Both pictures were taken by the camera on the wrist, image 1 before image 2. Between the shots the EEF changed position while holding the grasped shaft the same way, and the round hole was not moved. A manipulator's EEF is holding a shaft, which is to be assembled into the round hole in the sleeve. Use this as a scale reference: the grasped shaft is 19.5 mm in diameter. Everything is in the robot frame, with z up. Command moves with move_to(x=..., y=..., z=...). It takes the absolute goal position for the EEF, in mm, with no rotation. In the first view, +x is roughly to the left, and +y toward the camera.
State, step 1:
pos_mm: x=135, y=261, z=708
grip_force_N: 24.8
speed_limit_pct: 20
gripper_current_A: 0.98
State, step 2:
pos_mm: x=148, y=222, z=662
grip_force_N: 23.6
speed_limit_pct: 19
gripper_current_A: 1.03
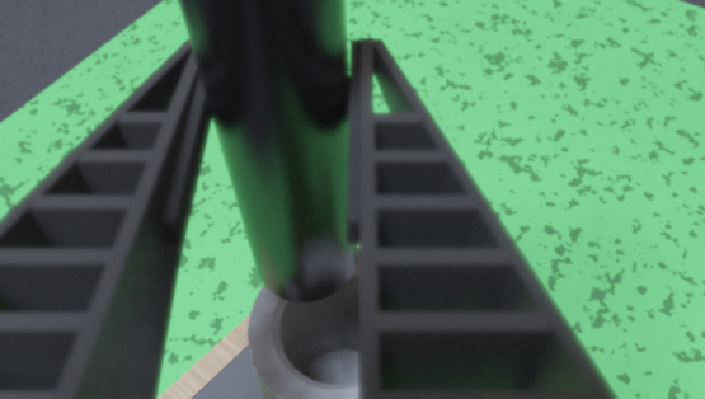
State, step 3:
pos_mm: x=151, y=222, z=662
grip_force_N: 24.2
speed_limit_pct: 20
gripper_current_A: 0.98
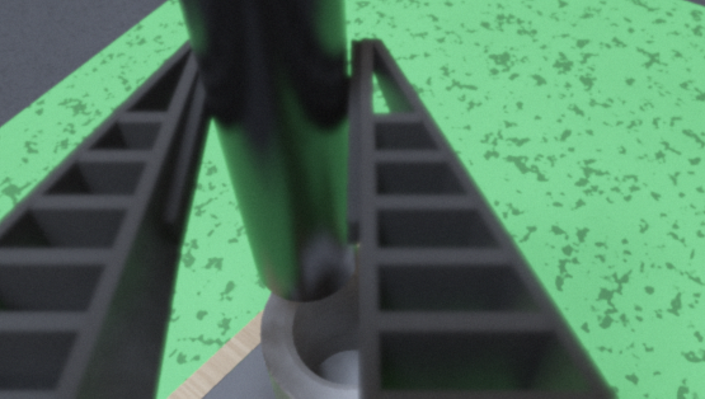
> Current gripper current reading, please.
0.98 A

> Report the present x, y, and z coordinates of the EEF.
x=151, y=222, z=662

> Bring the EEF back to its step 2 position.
move_to(x=148, y=222, z=662)
